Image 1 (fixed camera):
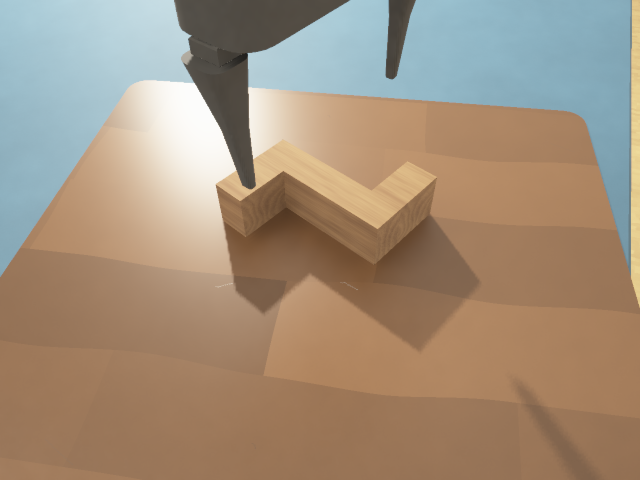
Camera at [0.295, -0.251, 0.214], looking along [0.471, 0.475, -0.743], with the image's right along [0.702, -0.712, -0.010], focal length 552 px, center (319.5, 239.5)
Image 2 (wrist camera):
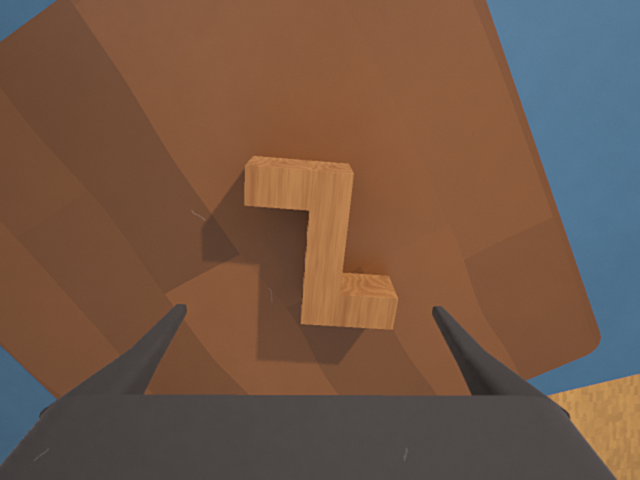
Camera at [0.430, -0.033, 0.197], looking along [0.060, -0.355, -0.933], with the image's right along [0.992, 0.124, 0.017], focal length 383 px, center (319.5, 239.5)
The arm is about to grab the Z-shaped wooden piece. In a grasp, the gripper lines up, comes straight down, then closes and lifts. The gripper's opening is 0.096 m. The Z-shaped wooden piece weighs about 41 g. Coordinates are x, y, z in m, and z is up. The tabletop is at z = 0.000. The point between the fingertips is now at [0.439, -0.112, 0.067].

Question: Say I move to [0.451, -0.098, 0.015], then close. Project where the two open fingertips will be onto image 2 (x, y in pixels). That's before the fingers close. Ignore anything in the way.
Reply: [243, 232] and [433, 234]

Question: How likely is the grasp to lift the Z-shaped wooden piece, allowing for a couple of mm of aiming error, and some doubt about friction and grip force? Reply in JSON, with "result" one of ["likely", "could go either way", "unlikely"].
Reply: {"result": "likely"}

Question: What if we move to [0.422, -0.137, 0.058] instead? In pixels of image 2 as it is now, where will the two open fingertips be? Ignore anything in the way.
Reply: [154, 344] and [376, 345]

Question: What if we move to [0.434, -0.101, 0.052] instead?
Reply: [185, 264] and [416, 267]

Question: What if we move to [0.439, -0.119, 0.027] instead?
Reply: [211, 277] and [405, 279]

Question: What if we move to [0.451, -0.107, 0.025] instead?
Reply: [238, 258] and [433, 260]
